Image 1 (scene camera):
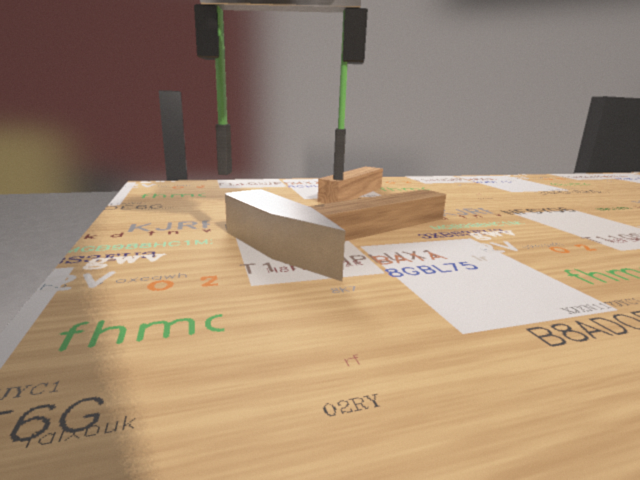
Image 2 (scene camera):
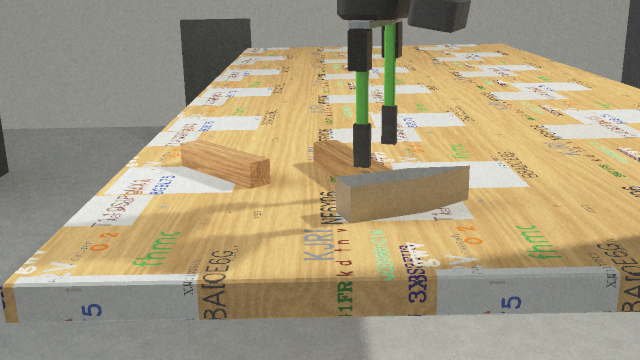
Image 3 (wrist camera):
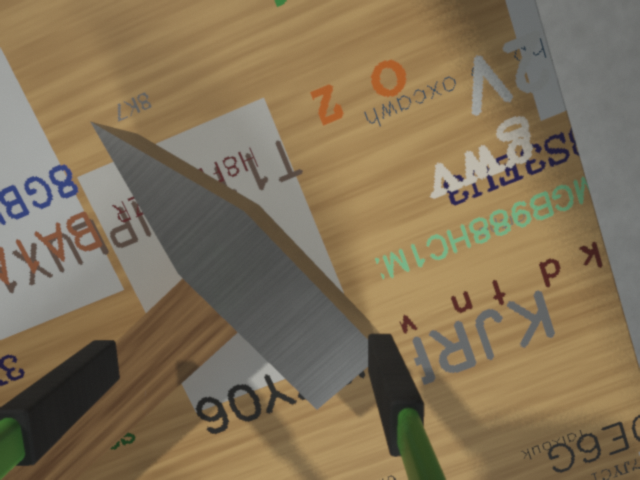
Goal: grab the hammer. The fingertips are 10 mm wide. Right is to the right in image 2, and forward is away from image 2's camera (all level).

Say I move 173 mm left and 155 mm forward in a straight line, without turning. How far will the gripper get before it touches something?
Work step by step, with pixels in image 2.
Path of the gripper's tip: (376, 154) to (206, 121)
Height above the table: 49 mm to 49 mm
Nothing is in the way.
Answer: All the way
